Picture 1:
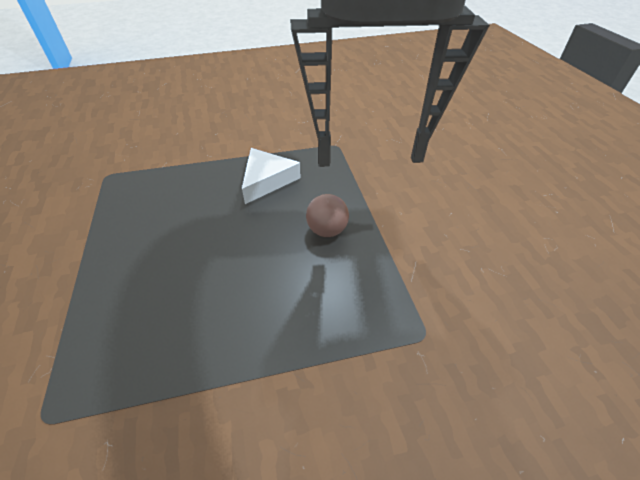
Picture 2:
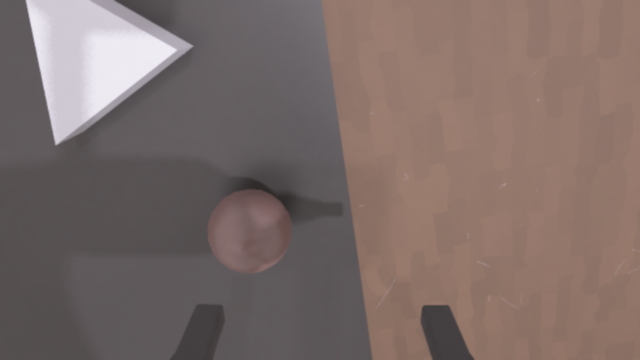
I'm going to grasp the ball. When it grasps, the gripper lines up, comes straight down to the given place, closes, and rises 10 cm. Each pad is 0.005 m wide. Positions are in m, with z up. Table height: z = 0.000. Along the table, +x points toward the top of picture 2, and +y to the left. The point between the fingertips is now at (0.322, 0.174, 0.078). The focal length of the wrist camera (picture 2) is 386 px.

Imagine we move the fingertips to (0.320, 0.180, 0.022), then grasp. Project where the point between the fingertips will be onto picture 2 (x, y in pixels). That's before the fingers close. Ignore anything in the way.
(310, 234)

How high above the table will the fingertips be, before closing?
0.022 m

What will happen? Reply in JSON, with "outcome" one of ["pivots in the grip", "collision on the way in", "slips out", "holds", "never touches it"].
{"outcome": "collision on the way in"}

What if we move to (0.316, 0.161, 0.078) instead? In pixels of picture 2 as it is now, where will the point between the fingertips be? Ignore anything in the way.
(360, 328)

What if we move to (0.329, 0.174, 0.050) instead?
(322, 253)

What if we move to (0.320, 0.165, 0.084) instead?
(349, 331)

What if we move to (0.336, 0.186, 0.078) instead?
(288, 280)

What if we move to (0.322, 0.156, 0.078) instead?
(375, 313)

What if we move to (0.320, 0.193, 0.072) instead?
(271, 306)
